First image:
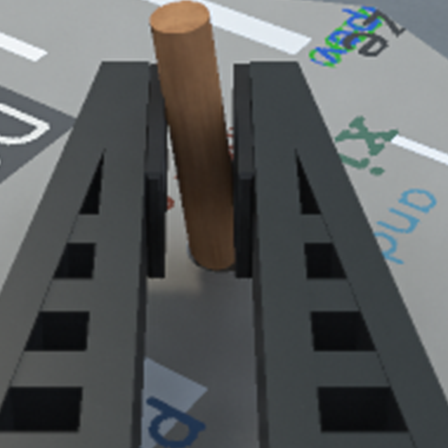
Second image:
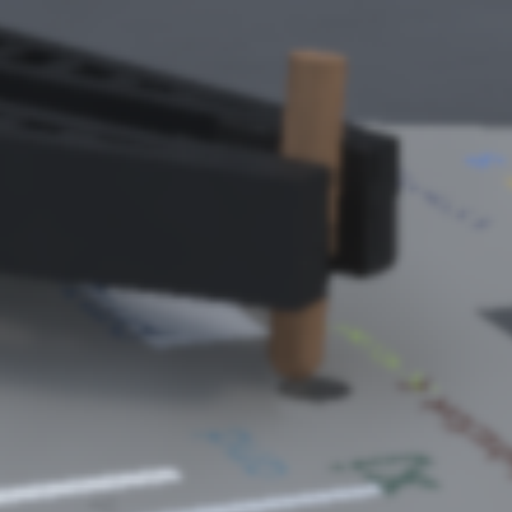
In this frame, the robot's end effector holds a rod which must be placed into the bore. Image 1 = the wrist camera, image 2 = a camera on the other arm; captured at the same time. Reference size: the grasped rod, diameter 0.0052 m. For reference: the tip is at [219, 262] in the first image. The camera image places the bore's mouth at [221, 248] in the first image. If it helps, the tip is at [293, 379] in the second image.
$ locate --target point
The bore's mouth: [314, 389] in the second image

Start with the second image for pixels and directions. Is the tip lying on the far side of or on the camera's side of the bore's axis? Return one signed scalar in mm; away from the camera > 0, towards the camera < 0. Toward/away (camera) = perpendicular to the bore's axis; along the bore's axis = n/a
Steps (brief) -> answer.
The second image: tip at [293, 379], bore at [314, 389]
The first image: tip at [219, 262], bore at [221, 248]
Let g be the gap along the axis, d the offset away from the second image's camera, and s the offset to the right in the second image
s ≈ -2.0 mm
In the second image it looks 0.8 mm out along the axis: 0.95 g + 0.32 d = 0.8
In the first image it looks -0.2 mm across the axis (right is positive): -0.85 d - 0.53 s = -0.2
Solving: g = 0.3 mm, d = 1.5 mm
=> 1.5
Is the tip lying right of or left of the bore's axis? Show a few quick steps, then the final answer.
Tip at [293, 379], bore at [314, 389]
Gap along the axis ≈ 0.4 mm
Pushed straight in, it lands at [293, 383]
Its miss has a component of 20.9 px left
Scale that way ≈ 10.72 px/mm
Offset = 20.9 / 10.72 = 1.9 mm
=> left
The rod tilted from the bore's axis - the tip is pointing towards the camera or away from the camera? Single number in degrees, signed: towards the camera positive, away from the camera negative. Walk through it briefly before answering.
Tip at [293, 379]
20 mm back along its center line: [310, 154]
If it were straight, that would be at [297, 158]
The difference has a component of 6.6 px away from the camera
At about 2.96 px/mm, that's 6.6 / 2.96 = 2.2 mm
Its rear end leans asin(2.2 / 20) = 6° that way, so its tip points towards the camera
=> 6
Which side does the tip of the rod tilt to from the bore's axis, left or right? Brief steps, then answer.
Tip at [293, 379]
20 mm back along its center line: [310, 154]
If it were straight, that would be at [297, 158]
The difference has a component of 13.5 px right
At about 11.13 px/mm, that's 13.5 / 11.13 = 1.2 mm
Its rear end leans asin(1.2 / 20) = 3° that way, so its tip points left
=> left
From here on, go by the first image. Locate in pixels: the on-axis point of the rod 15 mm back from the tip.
[199, 140]
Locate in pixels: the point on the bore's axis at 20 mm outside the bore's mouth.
[223, 81]
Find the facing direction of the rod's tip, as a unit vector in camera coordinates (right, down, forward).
[0.13, 0.79, 0.61]
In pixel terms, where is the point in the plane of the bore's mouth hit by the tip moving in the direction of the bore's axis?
[219, 265]
